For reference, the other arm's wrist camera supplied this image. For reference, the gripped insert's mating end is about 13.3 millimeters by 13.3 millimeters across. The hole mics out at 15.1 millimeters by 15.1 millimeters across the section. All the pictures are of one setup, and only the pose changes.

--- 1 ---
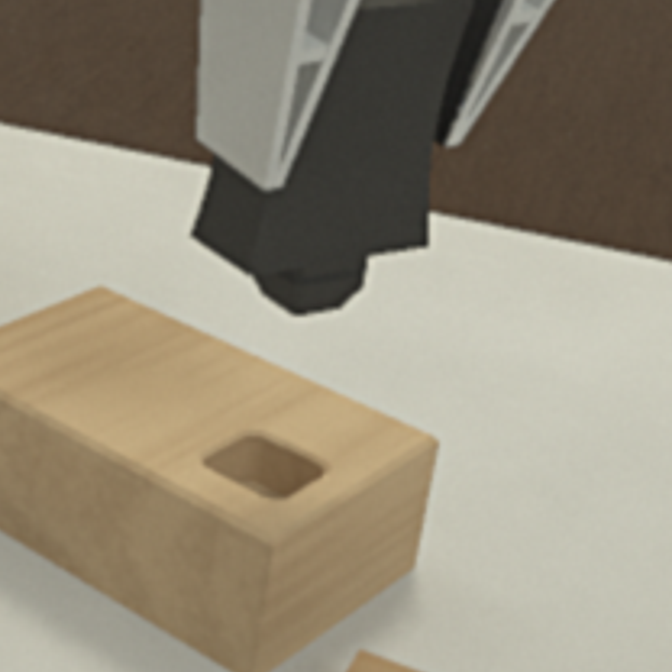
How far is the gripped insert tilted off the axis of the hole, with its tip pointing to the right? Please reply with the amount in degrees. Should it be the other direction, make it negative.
0

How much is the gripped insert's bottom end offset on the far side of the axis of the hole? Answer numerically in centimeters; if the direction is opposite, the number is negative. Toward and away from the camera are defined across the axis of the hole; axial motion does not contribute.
-0.10

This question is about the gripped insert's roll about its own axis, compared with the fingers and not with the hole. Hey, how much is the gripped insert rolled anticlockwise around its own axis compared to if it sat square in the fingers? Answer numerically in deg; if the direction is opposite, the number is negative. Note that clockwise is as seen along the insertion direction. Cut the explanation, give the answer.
-10

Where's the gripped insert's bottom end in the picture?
(300, 300)

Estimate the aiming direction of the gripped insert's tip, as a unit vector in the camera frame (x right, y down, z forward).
[-0.06, 0.93, 0.37]

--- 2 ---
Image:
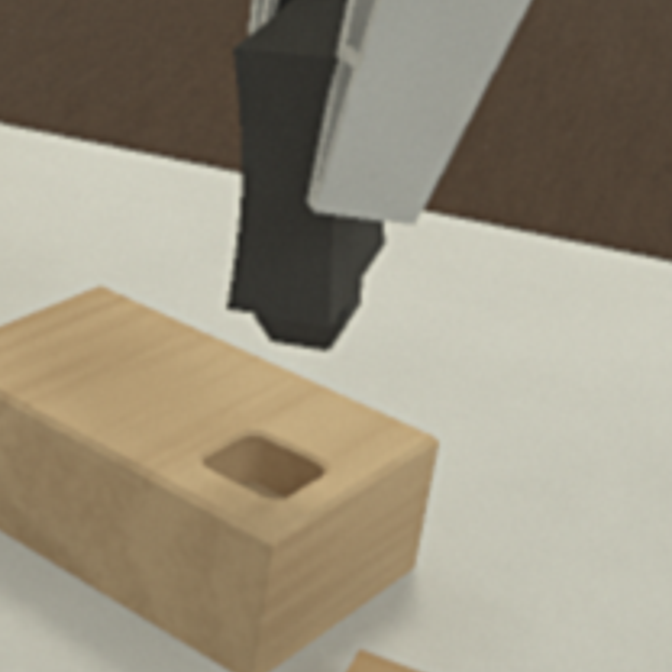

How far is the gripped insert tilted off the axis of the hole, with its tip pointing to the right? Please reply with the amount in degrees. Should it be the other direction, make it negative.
6

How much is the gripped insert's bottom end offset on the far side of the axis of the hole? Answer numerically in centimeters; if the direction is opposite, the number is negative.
-0.46

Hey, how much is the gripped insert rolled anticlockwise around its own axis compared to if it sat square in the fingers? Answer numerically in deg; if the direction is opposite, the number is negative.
-32

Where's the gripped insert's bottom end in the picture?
(306, 334)

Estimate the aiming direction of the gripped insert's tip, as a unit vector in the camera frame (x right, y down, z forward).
[0.03, 0.94, 0.35]

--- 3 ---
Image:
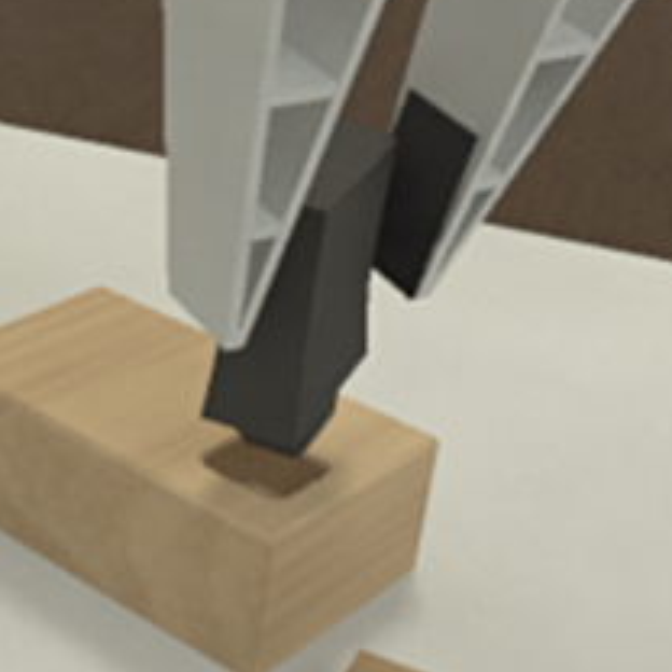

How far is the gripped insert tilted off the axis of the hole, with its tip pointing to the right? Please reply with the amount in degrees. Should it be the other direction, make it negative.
1

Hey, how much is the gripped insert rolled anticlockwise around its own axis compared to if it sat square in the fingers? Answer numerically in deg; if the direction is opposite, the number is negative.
27

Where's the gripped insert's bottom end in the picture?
(279, 437)

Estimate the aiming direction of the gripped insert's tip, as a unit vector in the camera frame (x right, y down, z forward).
[-0.03, 0.91, 0.42]

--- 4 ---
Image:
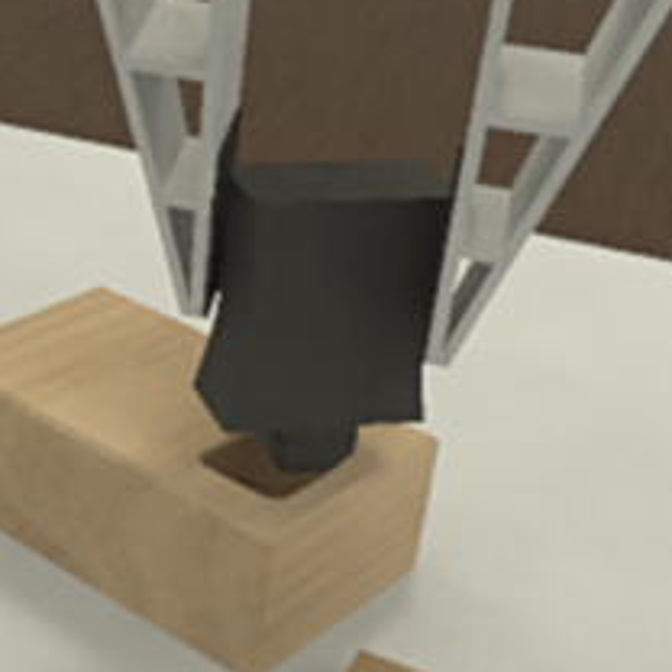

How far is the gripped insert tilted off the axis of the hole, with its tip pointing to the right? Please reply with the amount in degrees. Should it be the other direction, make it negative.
0

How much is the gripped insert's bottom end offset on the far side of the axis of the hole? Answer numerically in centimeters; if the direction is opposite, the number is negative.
0.35

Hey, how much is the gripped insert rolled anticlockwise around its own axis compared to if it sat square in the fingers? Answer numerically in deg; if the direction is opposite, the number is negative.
31

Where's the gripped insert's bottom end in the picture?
(298, 456)

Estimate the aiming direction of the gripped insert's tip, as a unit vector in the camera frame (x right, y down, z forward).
[-0.05, 0.92, 0.39]
